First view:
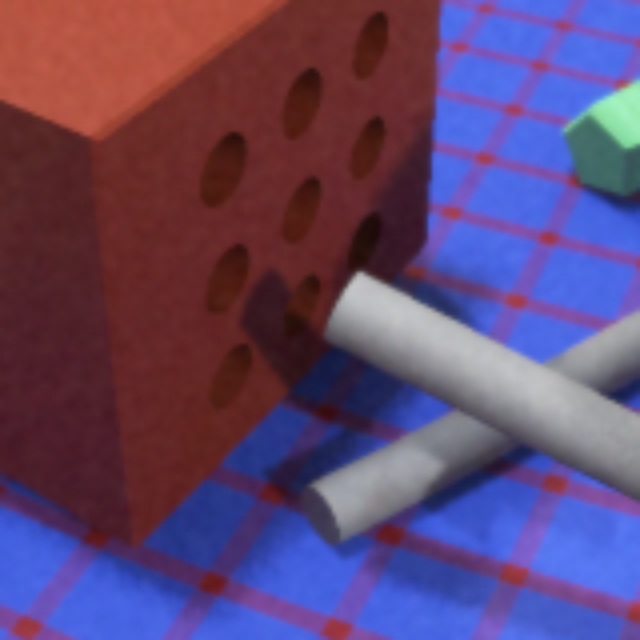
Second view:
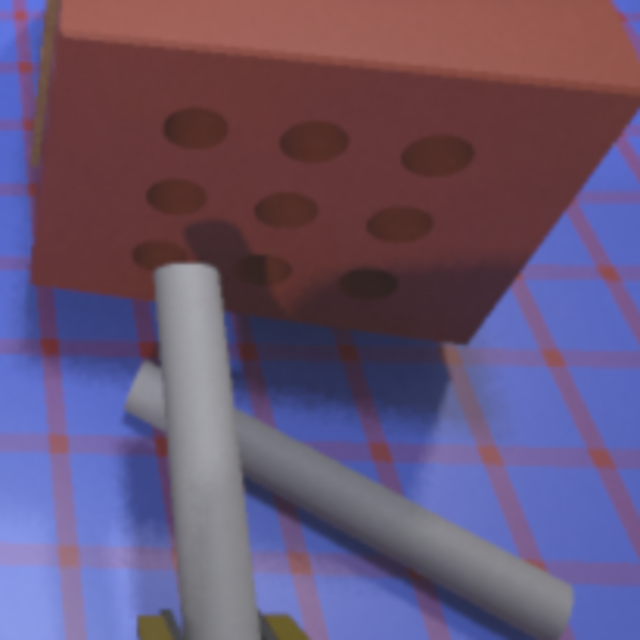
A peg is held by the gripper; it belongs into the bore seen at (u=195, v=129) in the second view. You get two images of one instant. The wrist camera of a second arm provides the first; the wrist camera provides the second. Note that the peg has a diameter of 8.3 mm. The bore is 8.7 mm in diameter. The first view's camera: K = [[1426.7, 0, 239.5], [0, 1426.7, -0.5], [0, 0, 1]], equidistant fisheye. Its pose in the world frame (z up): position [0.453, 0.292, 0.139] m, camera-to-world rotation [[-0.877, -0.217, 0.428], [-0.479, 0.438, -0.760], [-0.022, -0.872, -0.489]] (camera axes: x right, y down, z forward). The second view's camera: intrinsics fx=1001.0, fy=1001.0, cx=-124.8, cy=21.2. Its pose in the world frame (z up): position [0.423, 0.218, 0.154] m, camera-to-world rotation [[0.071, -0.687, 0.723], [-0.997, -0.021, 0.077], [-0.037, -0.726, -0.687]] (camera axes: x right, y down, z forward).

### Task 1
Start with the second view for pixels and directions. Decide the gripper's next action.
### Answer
Tilt the peg's rear end 3° to the left and 14° nearer to the camera, pivoting on its tip. Move the peg 2.1 mm to the right and 12.1 mm nearer to the camera. Then slide it straight in.
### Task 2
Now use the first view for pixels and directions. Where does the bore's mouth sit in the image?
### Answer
[223, 170]
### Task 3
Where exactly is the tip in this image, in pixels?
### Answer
[343, 306]
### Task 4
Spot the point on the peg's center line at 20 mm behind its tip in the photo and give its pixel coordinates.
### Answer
[507, 391]
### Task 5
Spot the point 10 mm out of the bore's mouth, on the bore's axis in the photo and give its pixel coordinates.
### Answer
[302, 201]
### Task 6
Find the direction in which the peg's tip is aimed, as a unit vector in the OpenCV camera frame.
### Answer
[-0.85, -0.42, 0.32]
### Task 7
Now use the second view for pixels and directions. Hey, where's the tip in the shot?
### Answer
[185, 274]
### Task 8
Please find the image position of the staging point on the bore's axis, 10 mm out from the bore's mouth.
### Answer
[198, 187]
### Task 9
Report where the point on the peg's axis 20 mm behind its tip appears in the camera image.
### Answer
[201, 431]
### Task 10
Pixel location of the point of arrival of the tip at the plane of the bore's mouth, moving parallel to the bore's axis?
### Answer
[182, 184]
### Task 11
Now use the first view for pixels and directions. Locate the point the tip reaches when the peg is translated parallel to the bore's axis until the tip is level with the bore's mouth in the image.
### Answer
[228, 257]
